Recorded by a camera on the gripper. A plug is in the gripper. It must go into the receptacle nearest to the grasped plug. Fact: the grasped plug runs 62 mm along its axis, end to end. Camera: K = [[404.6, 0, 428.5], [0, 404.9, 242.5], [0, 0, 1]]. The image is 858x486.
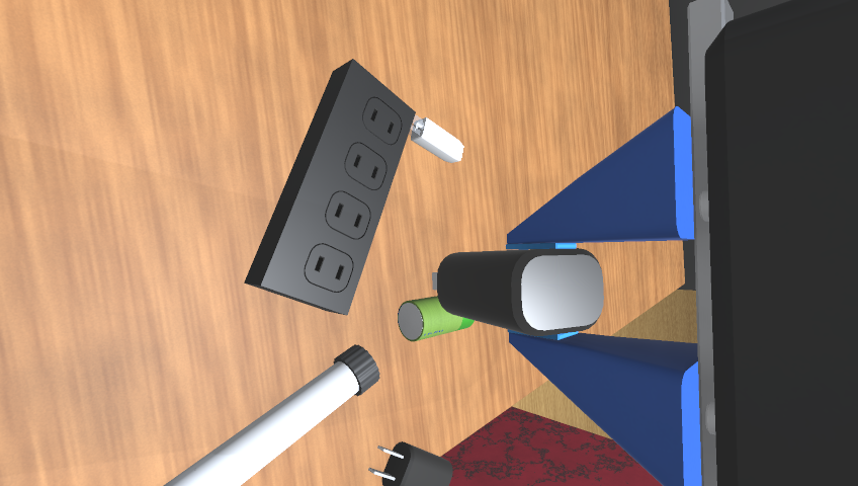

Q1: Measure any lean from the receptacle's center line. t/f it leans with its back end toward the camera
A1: true
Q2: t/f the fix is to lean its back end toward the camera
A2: false
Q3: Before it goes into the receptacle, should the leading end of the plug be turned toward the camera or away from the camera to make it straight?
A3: toward
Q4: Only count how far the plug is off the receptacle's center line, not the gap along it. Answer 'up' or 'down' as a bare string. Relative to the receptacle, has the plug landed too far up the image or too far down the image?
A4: down
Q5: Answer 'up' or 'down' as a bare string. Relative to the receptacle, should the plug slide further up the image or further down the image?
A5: up
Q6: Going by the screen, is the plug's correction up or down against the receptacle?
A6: The correction is up on the screen.
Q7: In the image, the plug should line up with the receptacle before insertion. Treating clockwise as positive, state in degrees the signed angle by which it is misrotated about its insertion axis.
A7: -23°
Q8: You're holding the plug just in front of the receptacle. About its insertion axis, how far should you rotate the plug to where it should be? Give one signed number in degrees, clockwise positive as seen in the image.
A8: +23°
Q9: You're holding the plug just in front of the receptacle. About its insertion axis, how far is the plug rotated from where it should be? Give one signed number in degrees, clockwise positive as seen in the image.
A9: -23°
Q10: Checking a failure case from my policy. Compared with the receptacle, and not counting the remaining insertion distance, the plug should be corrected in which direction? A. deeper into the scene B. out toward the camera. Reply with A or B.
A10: B
